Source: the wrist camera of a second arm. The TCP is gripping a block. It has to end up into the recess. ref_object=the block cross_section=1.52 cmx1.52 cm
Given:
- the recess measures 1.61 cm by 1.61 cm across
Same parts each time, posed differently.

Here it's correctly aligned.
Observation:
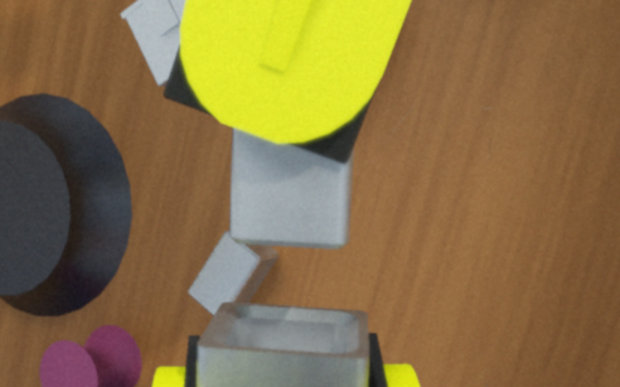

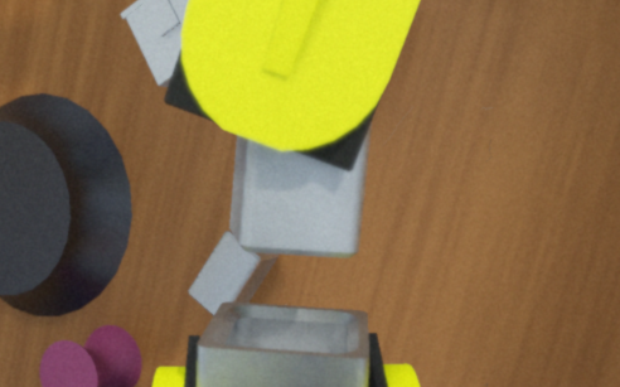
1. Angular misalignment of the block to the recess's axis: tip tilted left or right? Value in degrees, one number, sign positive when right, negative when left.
-2.8
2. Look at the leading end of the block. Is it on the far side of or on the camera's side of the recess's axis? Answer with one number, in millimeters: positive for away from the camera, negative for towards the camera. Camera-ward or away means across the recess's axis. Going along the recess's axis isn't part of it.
-1.9
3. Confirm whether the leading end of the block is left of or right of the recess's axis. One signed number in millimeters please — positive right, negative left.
-0.2
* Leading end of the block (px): (290, 244)
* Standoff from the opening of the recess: 11.8 mm

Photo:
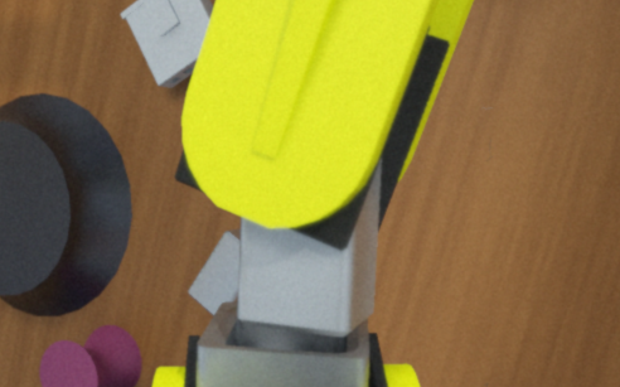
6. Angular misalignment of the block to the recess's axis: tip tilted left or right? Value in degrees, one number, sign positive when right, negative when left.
-0.2
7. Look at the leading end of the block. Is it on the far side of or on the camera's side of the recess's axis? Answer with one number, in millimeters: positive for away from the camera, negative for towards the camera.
-2.1
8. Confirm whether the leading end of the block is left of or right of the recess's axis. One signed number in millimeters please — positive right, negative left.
+2.5
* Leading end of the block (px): (307, 320)
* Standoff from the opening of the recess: 1.7 mm

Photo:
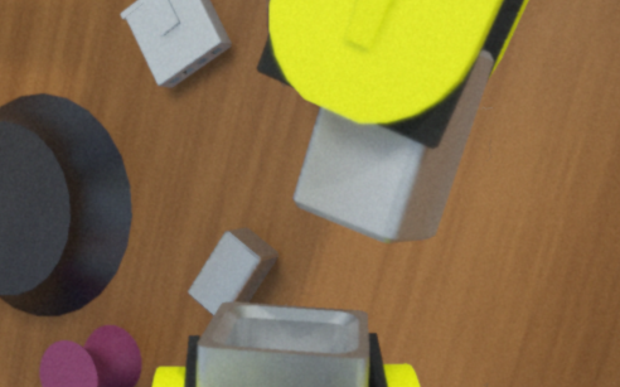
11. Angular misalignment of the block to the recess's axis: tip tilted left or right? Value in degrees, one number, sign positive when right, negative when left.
-14.1
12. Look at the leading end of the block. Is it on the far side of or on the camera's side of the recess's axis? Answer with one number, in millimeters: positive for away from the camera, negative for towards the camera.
-1.3
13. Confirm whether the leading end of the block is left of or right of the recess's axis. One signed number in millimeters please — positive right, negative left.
+9.3
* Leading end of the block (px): (363, 222)
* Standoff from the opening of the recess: 15.1 mm

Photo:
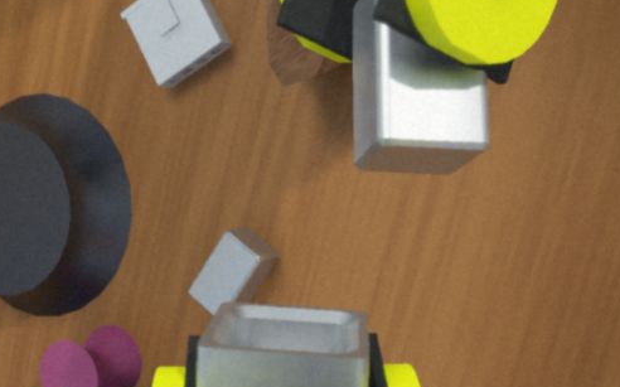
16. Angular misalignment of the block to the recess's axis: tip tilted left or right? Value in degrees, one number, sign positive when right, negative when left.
+3.6
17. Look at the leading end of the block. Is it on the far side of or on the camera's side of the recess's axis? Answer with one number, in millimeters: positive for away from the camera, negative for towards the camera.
+6.0
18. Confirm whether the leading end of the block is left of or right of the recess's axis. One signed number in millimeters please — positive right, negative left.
+16.5
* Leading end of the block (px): (419, 161)
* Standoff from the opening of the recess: 22.9 mm

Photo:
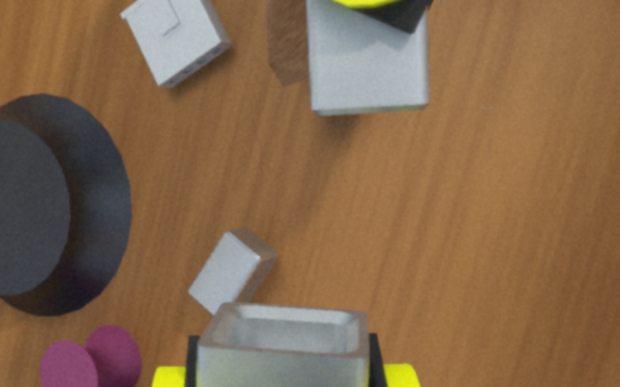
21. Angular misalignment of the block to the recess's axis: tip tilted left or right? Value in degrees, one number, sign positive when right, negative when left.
+5.2
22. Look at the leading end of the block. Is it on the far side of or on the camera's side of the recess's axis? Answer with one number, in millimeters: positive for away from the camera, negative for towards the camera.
+5.0
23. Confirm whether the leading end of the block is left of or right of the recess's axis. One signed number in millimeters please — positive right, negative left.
+9.6
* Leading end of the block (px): (369, 110)
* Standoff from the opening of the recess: 29.5 mm

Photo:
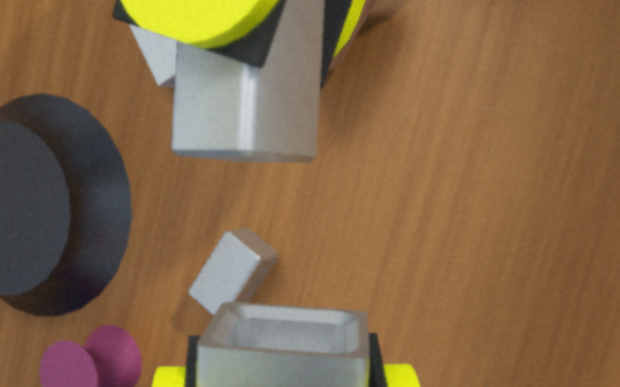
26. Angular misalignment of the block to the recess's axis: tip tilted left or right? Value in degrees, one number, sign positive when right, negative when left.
-0.9
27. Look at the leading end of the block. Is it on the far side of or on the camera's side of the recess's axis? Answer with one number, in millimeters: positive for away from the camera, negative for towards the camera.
+4.8
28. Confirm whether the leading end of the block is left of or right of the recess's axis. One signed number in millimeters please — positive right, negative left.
-7.0
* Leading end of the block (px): (243, 159)
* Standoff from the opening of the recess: 22.2 mm

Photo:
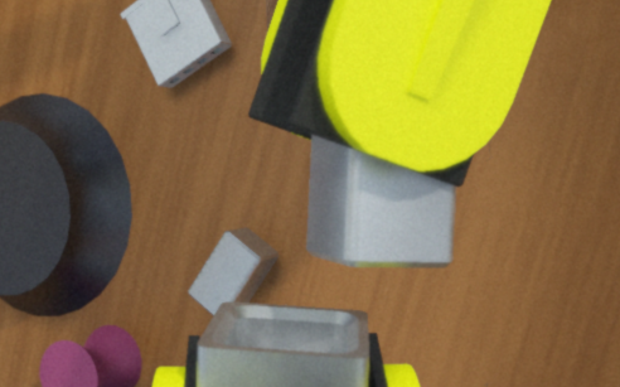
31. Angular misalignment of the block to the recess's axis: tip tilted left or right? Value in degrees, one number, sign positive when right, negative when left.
0.0
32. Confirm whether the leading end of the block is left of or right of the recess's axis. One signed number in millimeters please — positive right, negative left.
+11.3
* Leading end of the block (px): (376, 261)
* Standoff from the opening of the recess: 9.8 mm
